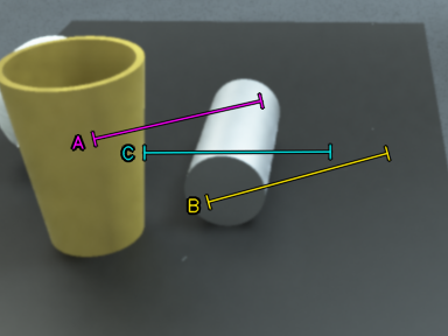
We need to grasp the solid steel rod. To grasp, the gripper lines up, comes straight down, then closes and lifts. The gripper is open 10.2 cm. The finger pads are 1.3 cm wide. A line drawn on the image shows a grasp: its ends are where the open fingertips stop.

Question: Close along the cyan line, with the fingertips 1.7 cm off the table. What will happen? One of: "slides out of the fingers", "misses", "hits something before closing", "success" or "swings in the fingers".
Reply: success
